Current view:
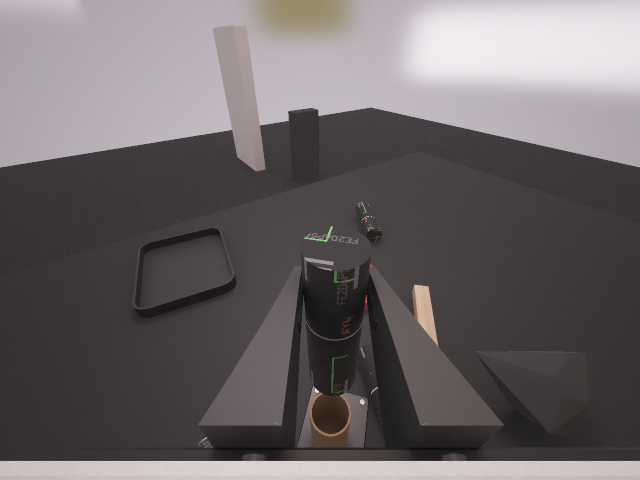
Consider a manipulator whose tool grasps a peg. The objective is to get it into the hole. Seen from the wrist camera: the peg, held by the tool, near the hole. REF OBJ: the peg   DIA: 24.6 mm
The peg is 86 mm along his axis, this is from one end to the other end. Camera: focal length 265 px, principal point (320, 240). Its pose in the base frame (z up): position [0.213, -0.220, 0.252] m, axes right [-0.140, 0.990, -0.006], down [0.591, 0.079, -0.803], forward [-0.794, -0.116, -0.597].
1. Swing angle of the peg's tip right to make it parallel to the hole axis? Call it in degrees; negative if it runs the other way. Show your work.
Tip at (332, 371)
50 mm back along its center line: (334, 312)
If it were straight, that would be at (334, 312)
The difference has a component of 0.9 px left
At about 2.35 px/mm, that's 0.9 / 2.35 = 0.4 mm
Its tail end leans asin(0.4 / 50) = 0° that way
=> 0
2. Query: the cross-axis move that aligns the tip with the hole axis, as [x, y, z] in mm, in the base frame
[-4.3, -0.5, 0.0]
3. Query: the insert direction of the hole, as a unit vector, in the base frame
[0.00, 0.00, -1.00]
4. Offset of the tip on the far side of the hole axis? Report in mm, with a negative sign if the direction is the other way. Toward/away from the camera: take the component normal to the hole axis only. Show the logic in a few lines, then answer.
Tip at (332, 371), hole at (330, 412)
Gap along the axis ≈ 63.6 mm
Pushed straight in, it lands at (330, 419)
Its miss has a component of 7.1 px towards the camera
Scale that way ≈ 1.64 px/mm
Offset = 7.1 / 1.64 = 4.3 mm
=> -4.3
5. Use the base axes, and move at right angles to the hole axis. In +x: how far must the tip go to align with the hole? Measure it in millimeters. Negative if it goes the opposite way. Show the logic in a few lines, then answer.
Move right ≈ -0.3 mm, along [-0.06, 1.00, 0.00]
Move away from the camera ≈ 4.3 mm, along [-1.00, -0.06, 0.00]
x: -0.3 × -0.06 + 4.3 × -1.0 = -4.3 mm
=> -4.3
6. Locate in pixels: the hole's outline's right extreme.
(348, 413)
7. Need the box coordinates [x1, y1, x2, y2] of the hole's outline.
[311, 392, 348, 433]
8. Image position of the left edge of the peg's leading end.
(309, 370)
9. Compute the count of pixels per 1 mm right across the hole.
1.4
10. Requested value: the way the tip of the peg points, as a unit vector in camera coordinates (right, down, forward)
[0.01, 0.80, 0.60]
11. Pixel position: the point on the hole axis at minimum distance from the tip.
(332, 364)
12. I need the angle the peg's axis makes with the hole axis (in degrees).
0°
